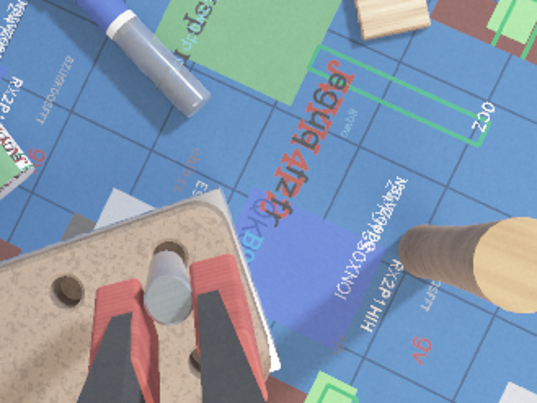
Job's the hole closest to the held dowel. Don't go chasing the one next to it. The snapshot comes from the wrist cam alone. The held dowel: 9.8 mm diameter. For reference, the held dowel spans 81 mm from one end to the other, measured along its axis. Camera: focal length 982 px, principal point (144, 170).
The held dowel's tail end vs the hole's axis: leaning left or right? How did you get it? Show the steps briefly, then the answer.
Tip at (166, 268)
50 mm back along its center line: (167, 285)
If it were straight, that would be at (149, 295)
The difference has a component of 18.4 px right
At about 4.46 px/mm, that's 18.4 / 4.46 = 4.1 mm
Its tail end leans asin(4.1 / 50) = 5° that way, so its tip points left
Final answer: Right
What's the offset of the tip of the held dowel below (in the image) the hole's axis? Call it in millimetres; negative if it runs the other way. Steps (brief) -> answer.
Tip at (166, 268), hole at (168, 258)
Gap along the axis ≈ 29.3 mm
Pushed straight in, it lands at (174, 256)
Its miss has a component of 2.0 px up in the image
Scale that way ≈ 3.28 px/mm
Offset = 2.0 / 3.28 = 0.6 mm
Final answer: -0.6
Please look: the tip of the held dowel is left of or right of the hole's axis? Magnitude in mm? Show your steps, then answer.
Tip at (166, 268), hole at (168, 258)
Gap along the axis ≈ 29.3 mm
Pushed straight in, it lands at (174, 256)
Its miss has a component of 5.6 px right
Scale that way ≈ 3.28 px/mm
Offset = 5.6 / 3.28 = 1.7 mm
Final answer: Right, 1.7 mm
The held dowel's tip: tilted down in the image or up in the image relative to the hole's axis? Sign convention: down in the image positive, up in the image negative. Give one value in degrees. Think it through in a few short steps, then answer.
Tip at (166, 268)
50 mm back along its center line: (167, 285)
If it were straight, that would be at (149, 295)
The difference has a component of 10.6 px up in the image
At about 4.46 px/mm, that's 10.6 / 4.46 = 2.4 mm
Its tail end leans asin(2.4 / 50) = 3° that way, so its tip points down in the image
Final answer: 3
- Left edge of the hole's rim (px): (151, 258)
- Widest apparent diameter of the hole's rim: 34 px
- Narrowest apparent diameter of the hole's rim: 33 px
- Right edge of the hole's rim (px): (185, 258)
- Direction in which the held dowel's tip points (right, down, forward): [0.02, 0.02, 1.00]
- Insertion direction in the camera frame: [0.10, -0.02, 0.99]
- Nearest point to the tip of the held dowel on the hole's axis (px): (160, 270)
